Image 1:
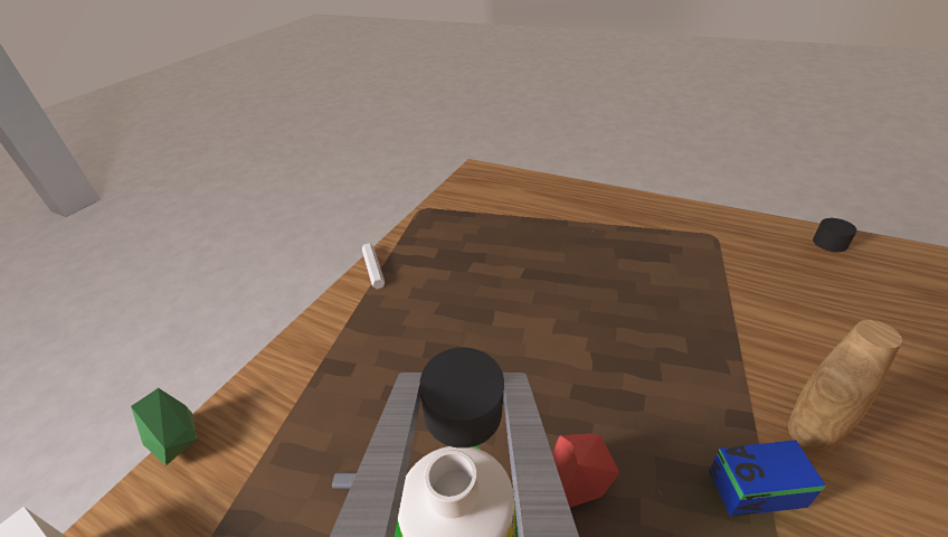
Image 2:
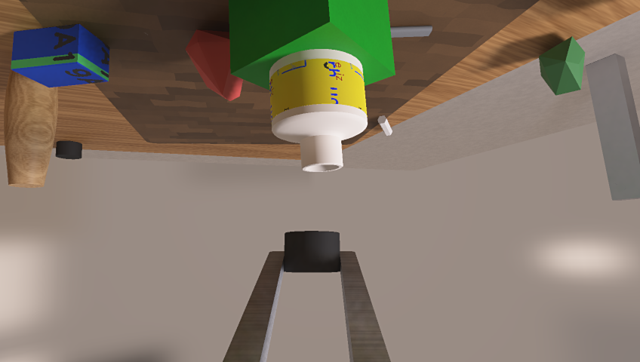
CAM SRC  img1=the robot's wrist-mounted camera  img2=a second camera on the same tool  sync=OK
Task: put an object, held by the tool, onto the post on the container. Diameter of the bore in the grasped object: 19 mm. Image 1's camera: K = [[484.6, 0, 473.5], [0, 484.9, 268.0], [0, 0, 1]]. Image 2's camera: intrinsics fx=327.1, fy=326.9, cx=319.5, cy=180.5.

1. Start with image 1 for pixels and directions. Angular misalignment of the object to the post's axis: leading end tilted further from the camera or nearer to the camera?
further
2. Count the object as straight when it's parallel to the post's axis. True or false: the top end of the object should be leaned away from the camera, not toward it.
True
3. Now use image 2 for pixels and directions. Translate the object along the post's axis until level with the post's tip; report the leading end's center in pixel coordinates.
(308, 171)
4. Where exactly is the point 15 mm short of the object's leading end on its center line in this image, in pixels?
(312, 268)
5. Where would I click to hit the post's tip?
(322, 168)
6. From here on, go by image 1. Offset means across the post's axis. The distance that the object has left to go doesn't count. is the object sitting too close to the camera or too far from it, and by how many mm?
too far from the camera, 4.5 mm
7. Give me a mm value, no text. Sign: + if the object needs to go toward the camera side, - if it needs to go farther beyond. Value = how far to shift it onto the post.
4.5
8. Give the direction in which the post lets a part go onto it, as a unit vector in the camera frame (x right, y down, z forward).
[0.06, 0.77, 0.63]
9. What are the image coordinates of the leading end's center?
(462, 411)
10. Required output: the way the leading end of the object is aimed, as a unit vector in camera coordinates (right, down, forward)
[0.00, 0.72, 0.69]
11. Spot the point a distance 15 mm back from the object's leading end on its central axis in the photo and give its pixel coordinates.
(462, 383)
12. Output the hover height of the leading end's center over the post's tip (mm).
27.1 mm
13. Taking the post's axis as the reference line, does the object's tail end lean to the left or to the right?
right
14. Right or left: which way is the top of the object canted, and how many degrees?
Right, 3 degrees
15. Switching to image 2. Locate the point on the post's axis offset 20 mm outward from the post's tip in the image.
(325, 215)
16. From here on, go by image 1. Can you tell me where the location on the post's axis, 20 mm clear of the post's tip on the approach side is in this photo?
(444, 441)
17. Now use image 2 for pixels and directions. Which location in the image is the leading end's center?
(312, 232)
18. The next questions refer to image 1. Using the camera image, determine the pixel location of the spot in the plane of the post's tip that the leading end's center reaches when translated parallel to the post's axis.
(469, 457)
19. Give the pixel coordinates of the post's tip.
(450, 474)
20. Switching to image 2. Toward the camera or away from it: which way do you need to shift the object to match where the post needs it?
Toward
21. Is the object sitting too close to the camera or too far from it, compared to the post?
Too far
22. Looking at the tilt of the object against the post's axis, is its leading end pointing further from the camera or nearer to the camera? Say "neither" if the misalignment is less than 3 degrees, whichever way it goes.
further
